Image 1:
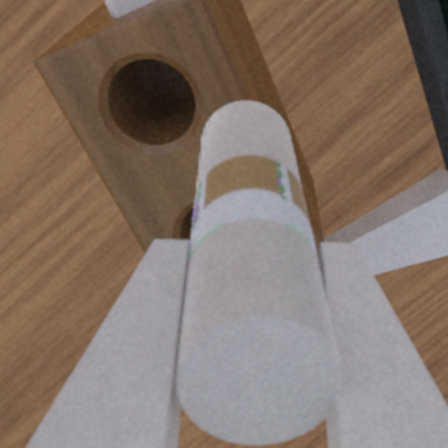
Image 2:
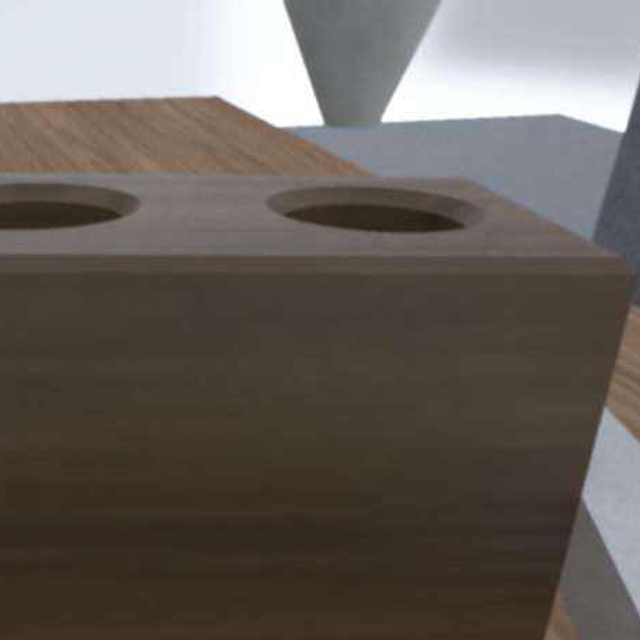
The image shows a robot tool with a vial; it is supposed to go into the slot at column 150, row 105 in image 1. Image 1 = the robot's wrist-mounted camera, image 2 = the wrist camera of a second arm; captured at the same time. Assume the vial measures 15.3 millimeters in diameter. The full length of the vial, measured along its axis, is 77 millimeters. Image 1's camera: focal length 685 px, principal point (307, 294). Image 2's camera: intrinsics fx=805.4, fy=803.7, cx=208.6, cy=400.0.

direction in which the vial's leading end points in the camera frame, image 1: [-0.09, -0.53, 0.84]
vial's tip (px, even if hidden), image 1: (245, 119)
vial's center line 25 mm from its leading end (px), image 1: (248, 170)

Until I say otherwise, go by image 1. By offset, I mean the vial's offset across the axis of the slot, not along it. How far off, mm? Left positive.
-17.8 mm

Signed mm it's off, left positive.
-17.8 mm
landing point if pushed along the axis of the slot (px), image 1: (246, 105)
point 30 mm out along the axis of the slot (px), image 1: (125, 160)

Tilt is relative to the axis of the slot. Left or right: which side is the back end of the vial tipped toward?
Right
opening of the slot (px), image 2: (374, 206)
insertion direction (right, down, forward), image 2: [-0.02, 0.90, 0.43]
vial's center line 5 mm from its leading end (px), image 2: (357, 44)
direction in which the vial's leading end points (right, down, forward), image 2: [0.00, 0.89, 0.46]
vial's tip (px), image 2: (351, 124)
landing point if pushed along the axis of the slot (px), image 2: (338, 256)
